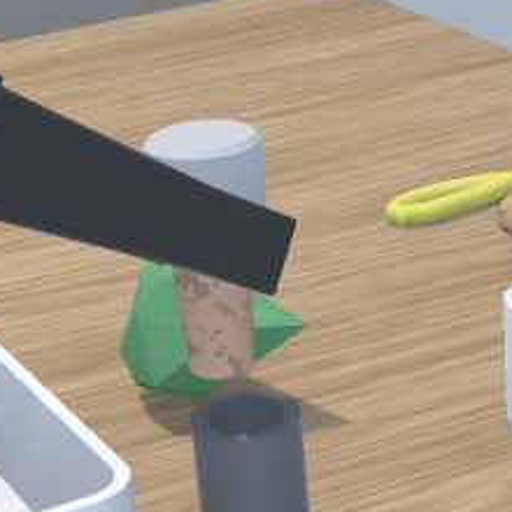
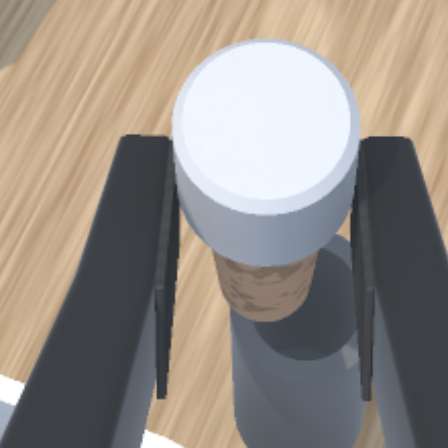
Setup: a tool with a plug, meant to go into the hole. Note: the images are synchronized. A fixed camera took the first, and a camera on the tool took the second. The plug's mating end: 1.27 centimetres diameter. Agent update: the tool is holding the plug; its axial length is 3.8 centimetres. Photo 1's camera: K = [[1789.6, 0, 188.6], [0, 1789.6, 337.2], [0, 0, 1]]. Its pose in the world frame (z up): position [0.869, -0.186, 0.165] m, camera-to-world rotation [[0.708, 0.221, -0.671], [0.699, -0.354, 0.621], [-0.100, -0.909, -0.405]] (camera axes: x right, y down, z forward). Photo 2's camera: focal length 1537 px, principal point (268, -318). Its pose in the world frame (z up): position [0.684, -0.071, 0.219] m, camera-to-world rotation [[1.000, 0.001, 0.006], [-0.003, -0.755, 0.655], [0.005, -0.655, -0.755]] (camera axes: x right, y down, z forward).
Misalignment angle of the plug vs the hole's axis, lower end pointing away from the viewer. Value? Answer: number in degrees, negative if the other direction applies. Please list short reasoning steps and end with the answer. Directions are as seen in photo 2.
If it were straight, the plug would be seen about 20° from end-on
It's seen about 21° from end-on
Its top leans 21 - 20 = 1° away from the viewer, so its lower end points toward the viewer
=> -1
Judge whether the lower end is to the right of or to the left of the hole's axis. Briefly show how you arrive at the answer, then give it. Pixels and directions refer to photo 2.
Lower end at (265, 274), hole at (305, 301)
Gap along the axis ≈ 7.3 mm
Pushed straight in, it lands at (264, 297)
Its miss has a component of 40.9 px to the left
Scale that way ≈ 8.71 px/mm
Offset = 40.9 / 8.71 = 4.7 mm
=> Left
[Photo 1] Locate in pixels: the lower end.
(221, 365)
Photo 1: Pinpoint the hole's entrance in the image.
(245, 415)
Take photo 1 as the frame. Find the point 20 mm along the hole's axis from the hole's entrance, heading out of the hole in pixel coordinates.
(234, 298)
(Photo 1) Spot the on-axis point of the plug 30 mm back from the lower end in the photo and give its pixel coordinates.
(206, 183)
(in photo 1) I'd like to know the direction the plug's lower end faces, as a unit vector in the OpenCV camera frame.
[0.08, 0.92, 0.39]
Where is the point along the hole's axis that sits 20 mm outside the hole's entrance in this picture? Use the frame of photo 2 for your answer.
(310, 234)
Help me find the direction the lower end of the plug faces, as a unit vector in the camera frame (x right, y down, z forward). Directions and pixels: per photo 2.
[0.00, 0.67, 0.74]
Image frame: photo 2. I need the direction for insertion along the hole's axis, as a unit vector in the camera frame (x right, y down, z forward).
[0.00, 0.66, 0.76]
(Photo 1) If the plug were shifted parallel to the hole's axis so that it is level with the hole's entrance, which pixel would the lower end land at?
(226, 406)
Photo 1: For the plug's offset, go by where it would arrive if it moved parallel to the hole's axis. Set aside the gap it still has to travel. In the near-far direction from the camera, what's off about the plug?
It's too far from the camera.
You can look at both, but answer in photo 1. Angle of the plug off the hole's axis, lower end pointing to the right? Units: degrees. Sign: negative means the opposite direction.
-1
